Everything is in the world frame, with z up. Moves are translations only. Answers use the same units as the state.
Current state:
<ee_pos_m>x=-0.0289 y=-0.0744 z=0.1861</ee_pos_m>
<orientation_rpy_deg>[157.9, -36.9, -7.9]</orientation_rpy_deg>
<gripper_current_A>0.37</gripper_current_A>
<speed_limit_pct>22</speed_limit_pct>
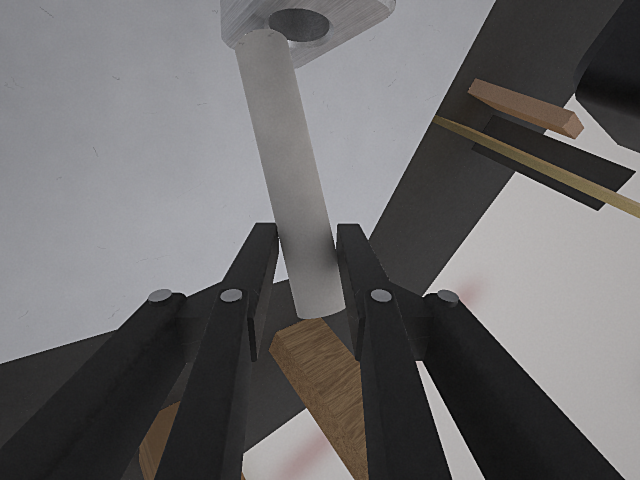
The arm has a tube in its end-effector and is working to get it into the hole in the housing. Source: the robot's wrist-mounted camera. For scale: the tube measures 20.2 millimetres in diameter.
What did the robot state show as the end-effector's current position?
x=-0.0289 y=-0.0744 z=0.1861
